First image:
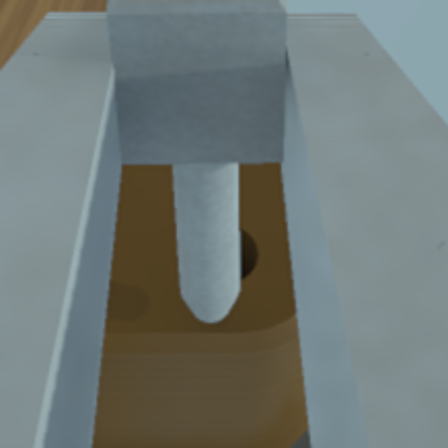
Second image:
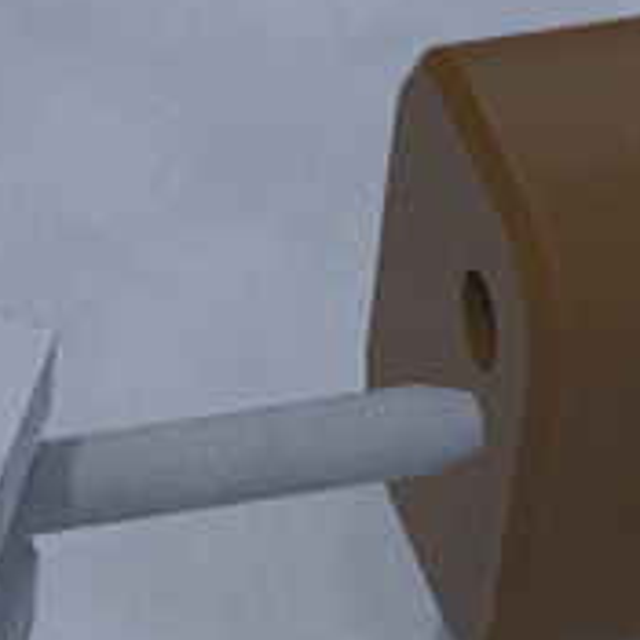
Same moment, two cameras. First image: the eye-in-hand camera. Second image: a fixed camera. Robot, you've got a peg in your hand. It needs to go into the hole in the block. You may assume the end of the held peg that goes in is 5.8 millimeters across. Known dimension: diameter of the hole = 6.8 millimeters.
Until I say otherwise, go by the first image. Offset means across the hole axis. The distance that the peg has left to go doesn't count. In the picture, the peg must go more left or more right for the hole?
More right
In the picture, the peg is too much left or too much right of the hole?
Too much left
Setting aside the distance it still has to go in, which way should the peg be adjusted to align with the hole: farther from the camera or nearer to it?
Farther
